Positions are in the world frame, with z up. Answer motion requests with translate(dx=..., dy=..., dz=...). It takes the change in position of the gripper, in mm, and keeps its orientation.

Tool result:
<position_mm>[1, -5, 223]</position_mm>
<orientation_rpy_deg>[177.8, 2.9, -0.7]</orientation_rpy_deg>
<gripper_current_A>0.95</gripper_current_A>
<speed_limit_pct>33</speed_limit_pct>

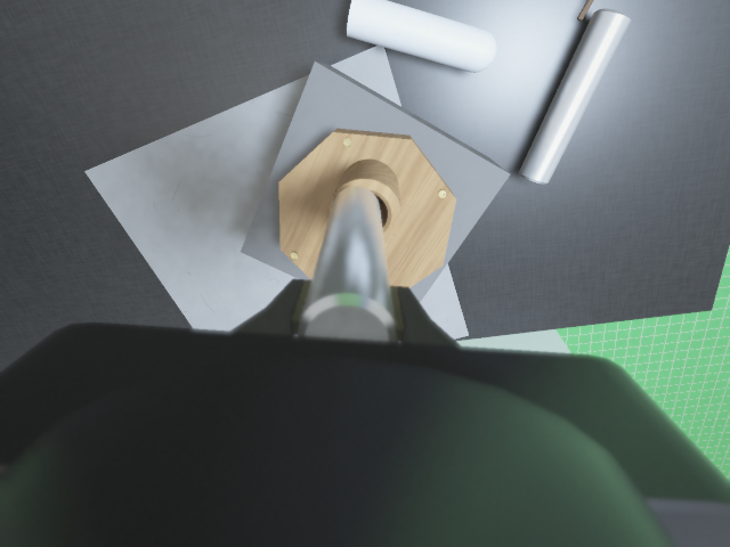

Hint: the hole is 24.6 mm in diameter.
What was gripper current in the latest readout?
0.95 A

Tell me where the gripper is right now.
[1, -5, 223]
